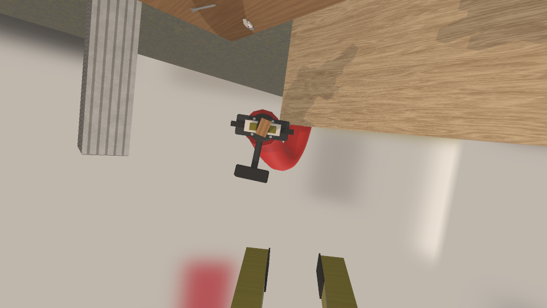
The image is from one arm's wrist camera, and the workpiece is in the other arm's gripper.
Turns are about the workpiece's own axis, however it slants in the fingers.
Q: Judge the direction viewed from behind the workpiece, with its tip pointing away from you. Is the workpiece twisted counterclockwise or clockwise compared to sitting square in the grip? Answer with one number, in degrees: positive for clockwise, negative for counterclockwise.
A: -14
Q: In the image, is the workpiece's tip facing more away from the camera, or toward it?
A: toward
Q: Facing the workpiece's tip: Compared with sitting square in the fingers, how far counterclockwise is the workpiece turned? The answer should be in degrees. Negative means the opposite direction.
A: -14
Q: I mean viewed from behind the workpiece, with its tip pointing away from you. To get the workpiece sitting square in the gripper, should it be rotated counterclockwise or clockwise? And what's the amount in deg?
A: 14° clockwise
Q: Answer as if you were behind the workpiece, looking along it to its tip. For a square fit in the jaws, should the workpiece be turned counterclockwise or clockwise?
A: clockwise
